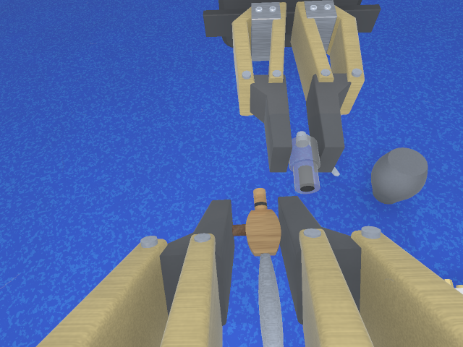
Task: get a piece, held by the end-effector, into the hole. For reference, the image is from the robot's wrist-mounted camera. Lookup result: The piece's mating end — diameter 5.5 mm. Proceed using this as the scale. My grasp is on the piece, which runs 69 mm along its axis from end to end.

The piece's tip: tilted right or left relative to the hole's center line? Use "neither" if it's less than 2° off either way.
left

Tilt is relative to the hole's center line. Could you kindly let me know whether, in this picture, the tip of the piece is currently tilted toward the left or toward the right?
The tip is tilted toward the left.
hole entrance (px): [307, 188]
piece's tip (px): [259, 190]
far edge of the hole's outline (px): [307, 191]
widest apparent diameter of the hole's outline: 14 px
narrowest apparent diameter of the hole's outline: 6 px
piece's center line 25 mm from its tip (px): [264, 246]
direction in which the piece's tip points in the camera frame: [-0.03, -0.87, 0.50]

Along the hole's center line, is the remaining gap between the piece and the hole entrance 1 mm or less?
yes
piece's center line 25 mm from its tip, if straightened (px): [260, 246]
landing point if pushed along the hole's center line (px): [259, 189]
